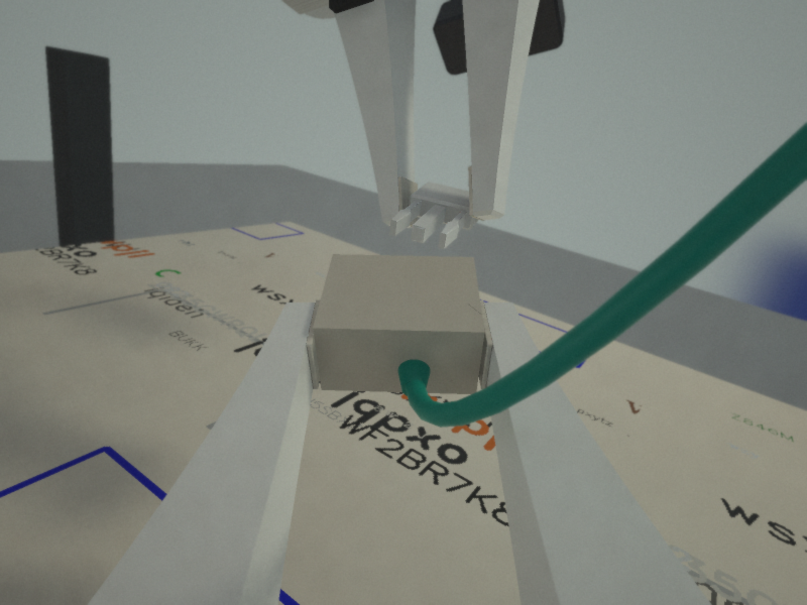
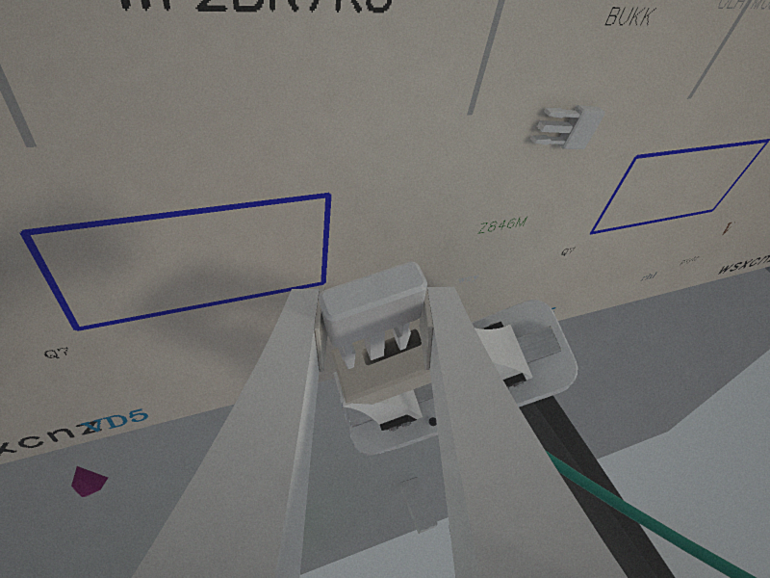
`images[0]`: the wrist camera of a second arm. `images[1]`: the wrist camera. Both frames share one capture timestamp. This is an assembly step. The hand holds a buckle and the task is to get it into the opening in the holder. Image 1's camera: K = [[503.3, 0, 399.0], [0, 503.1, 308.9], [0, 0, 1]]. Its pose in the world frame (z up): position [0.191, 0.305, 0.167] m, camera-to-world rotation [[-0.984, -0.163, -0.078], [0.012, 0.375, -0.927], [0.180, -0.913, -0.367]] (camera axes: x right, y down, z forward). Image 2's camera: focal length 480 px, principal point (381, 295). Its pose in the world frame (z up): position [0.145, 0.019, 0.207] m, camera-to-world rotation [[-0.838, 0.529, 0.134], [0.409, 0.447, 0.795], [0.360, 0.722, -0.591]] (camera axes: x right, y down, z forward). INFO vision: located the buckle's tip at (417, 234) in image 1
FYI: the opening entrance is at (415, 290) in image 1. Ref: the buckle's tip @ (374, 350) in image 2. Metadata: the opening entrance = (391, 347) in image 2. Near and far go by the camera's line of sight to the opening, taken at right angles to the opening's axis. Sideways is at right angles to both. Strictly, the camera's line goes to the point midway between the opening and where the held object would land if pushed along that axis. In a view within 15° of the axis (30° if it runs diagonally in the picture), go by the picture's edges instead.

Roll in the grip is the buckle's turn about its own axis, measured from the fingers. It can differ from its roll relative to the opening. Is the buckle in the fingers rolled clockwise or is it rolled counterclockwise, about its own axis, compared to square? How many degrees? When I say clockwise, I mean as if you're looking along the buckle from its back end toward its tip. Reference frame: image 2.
20 degrees counterclockwise

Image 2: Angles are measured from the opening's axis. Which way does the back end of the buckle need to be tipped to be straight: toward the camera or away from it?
The back end needs to be tipped away from the camera.

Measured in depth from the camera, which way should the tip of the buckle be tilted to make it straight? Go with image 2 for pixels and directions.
Toward the camera

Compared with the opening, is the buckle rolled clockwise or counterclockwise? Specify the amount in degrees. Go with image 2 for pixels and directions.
5 degrees counterclockwise

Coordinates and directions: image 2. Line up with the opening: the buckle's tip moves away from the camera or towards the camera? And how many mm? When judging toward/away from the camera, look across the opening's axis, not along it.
3.1 mm away

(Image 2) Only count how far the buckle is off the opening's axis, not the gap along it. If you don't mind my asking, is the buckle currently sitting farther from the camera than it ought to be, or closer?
closer
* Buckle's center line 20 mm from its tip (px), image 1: (437, 215)
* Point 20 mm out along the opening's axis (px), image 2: (374, 339)
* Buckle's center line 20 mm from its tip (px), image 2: (373, 325)
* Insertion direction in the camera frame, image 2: [0.29, 0.23, 0.93]
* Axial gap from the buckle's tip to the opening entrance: 24.7 mm
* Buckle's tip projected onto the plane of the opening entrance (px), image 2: (395, 359)
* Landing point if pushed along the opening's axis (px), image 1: (416, 277)
